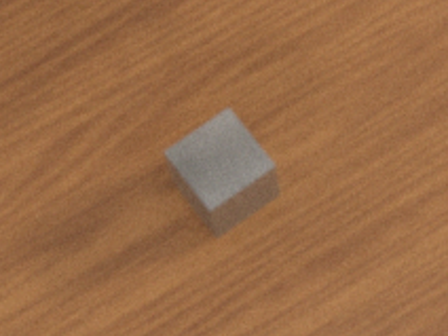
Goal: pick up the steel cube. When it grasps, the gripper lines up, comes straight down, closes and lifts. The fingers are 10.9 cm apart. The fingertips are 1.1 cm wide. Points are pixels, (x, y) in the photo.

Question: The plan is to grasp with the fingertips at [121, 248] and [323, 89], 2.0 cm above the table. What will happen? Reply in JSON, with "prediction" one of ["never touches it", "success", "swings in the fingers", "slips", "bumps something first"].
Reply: {"prediction": "success"}
